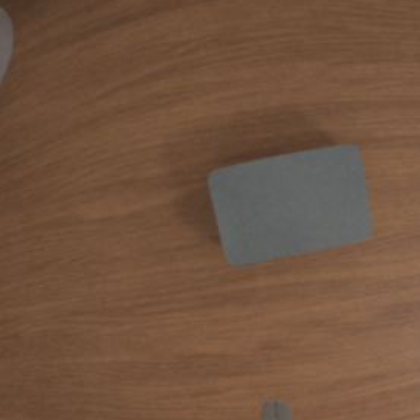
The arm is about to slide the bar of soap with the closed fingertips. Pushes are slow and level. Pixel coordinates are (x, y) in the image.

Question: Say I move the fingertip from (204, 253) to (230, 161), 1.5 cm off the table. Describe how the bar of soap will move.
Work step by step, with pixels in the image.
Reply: In the image, it goes mostly up.
The center of mass is at (290, 202).
The push's line passes left of the center of mass.
Pushing up, left of the center of mass, turns it clockwise.
Answer: It slides, and turns clockwise by about 25° (seen from above).
